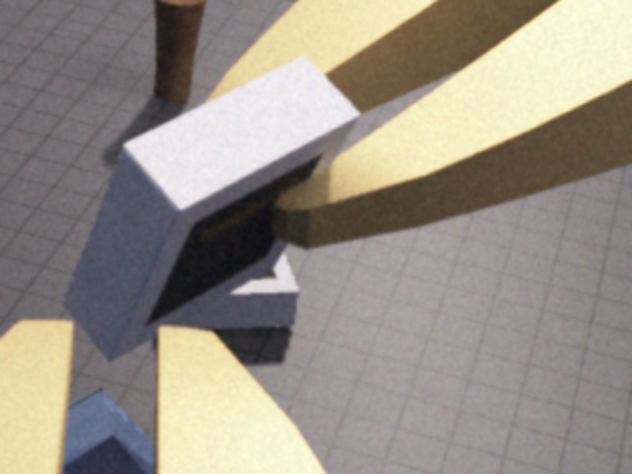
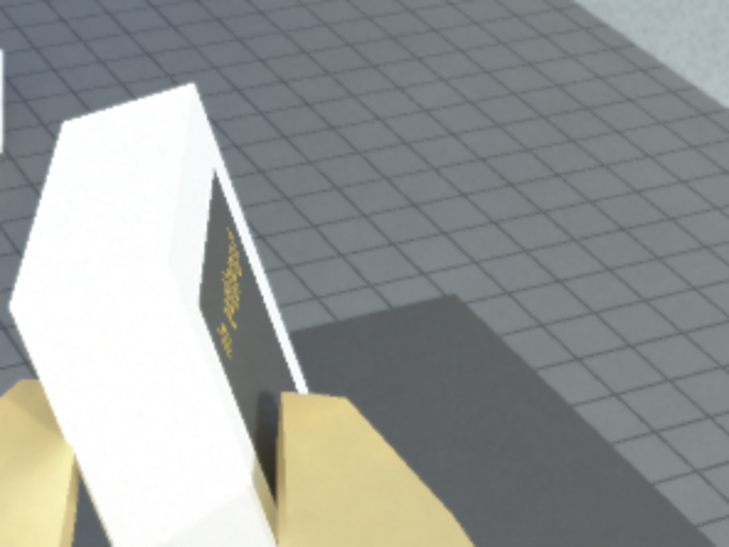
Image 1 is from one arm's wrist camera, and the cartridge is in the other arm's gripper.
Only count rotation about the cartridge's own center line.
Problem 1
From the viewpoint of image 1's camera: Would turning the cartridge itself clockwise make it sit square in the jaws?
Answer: no
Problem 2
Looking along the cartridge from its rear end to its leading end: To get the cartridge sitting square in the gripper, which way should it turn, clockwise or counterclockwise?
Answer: clockwise
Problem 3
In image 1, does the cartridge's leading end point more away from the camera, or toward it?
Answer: toward
